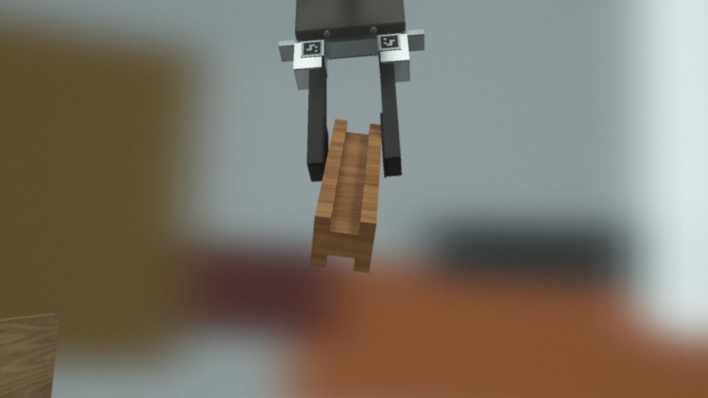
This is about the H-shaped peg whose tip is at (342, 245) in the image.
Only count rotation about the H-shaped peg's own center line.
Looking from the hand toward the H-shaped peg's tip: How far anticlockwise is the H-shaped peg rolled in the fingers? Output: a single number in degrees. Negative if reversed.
12
